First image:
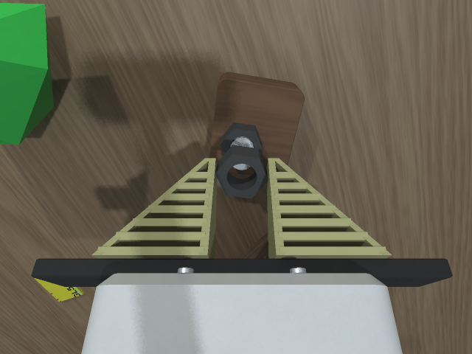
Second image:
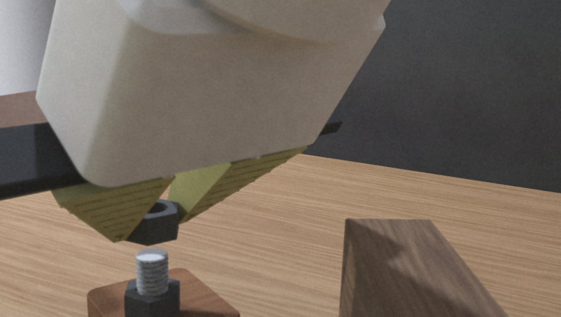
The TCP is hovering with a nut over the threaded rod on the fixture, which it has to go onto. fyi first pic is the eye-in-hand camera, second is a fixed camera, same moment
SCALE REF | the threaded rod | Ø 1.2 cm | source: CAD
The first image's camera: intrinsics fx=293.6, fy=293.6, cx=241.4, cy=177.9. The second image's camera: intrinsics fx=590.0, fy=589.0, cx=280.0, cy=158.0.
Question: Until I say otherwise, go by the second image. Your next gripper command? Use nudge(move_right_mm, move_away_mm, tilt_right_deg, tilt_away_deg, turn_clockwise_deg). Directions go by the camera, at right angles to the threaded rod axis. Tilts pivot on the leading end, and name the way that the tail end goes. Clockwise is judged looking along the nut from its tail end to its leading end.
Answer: nudge(0.1, -0.2, 0, 0, 0)

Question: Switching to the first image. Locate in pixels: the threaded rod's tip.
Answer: (241, 159)

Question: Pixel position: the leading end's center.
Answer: (241, 166)

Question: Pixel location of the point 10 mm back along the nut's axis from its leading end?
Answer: (241, 177)

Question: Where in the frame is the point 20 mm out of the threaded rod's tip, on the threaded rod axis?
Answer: (241, 180)

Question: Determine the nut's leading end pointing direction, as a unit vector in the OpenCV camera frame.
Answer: [0.00, -0.48, 0.88]

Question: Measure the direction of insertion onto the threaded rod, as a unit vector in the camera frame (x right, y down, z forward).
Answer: [0.00, -0.48, 0.88]

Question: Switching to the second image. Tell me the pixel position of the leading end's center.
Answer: (151, 234)

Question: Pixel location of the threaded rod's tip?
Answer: (151, 254)

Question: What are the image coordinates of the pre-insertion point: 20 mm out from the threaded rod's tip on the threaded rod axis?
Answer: (150, 202)

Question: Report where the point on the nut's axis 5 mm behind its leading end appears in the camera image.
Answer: (150, 221)

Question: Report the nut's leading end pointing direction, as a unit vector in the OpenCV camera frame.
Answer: [-0.03, 0.96, 0.26]

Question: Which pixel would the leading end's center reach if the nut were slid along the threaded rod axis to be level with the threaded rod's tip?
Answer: (151, 253)

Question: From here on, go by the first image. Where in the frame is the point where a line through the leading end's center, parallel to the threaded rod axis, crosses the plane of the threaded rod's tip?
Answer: (241, 159)
